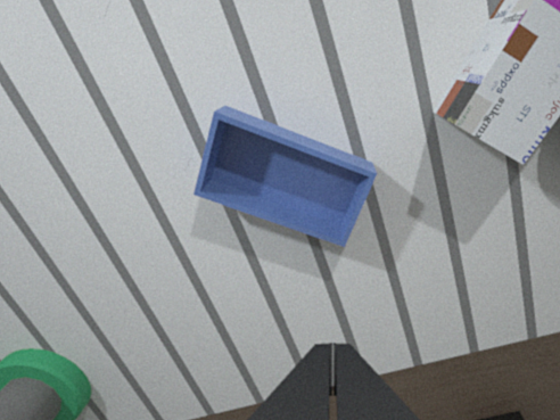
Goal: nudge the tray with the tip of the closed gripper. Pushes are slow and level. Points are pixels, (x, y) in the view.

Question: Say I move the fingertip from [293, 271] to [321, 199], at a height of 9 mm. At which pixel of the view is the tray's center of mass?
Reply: [287, 176]

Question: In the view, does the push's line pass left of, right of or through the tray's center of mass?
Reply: Right of it

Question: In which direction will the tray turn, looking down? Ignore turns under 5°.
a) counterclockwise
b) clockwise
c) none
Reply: a
